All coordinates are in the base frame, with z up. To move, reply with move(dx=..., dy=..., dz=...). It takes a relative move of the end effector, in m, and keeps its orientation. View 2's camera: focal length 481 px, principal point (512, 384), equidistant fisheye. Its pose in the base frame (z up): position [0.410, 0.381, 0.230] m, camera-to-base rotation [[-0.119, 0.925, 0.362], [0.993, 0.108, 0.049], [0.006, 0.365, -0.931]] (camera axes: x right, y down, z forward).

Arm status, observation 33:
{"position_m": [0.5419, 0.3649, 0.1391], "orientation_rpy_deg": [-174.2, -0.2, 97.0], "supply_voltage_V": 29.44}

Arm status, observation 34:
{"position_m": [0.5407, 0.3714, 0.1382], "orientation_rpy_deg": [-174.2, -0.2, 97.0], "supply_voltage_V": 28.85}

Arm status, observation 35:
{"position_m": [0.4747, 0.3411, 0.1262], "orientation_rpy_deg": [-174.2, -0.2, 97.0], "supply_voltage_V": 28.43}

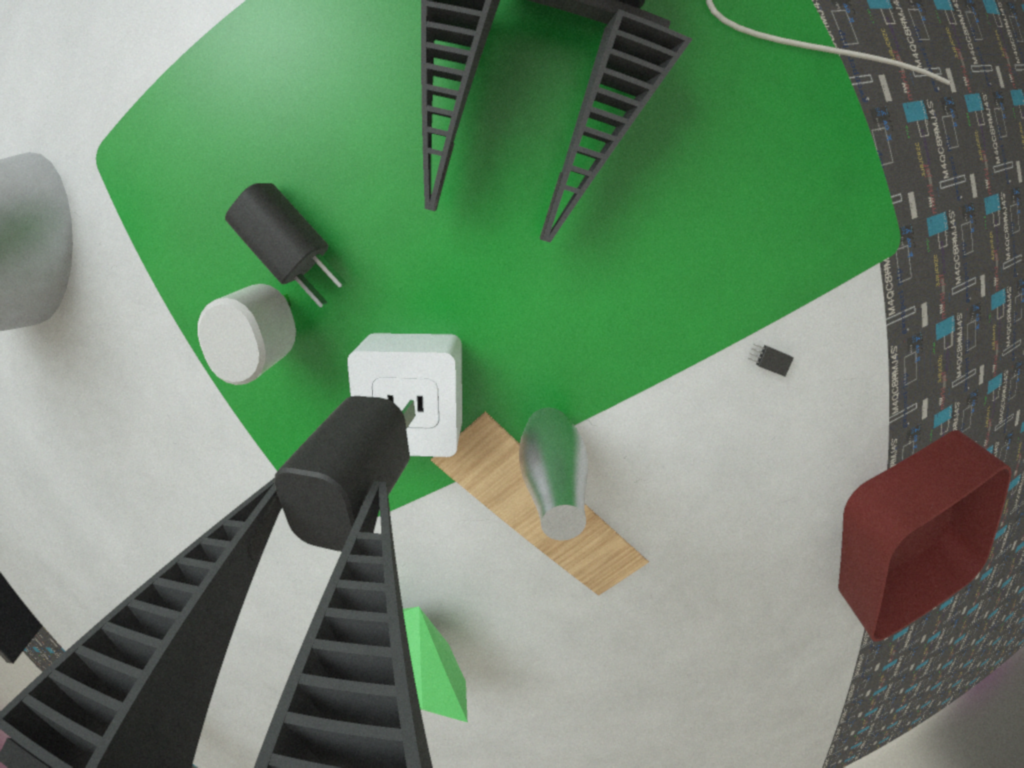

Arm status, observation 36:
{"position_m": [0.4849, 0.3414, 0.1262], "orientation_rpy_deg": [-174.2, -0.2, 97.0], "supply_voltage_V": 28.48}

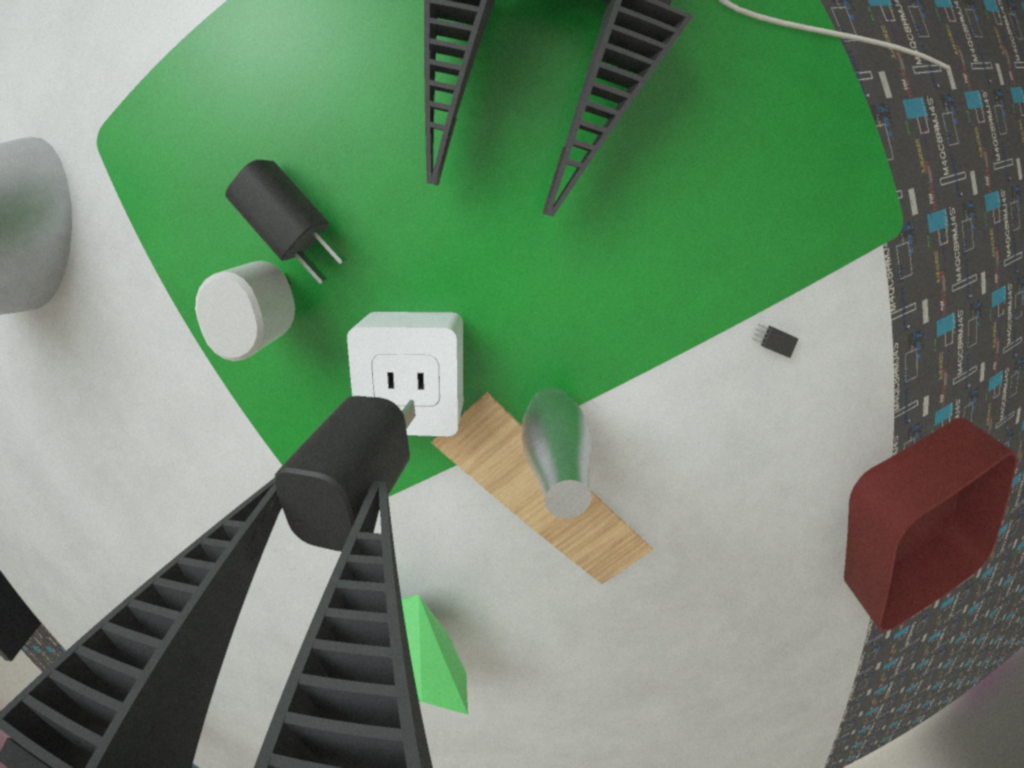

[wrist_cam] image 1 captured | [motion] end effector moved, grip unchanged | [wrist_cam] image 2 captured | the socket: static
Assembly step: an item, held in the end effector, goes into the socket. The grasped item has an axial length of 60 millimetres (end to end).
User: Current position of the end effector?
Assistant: [0.4849, 0.3414, 0.1262]
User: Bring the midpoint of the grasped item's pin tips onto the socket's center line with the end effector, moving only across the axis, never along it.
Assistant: move(dx=0.0029, dy=-0.0028, dz=0.0000)
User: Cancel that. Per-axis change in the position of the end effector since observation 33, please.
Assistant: [-0.0570, -0.0235, -0.0129]
